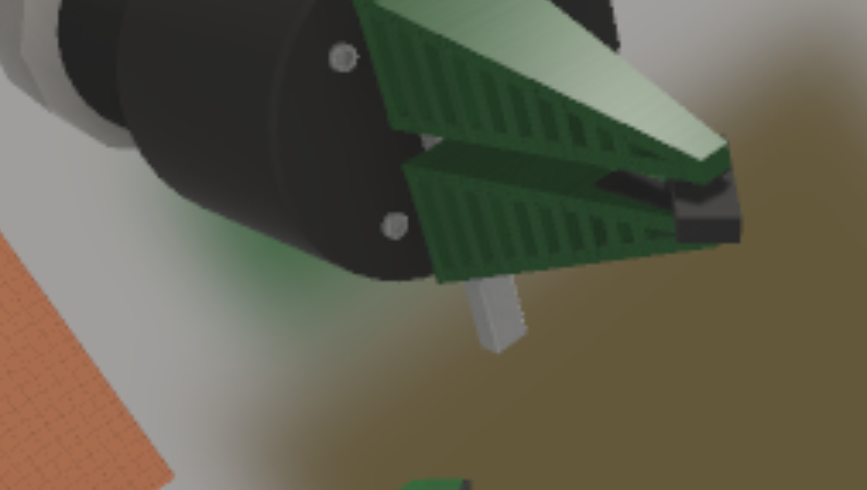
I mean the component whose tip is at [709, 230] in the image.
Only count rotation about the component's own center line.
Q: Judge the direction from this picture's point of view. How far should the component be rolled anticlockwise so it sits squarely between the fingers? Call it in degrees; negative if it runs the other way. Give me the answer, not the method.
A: 10.4
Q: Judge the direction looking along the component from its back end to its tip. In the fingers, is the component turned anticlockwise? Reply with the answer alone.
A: Yes
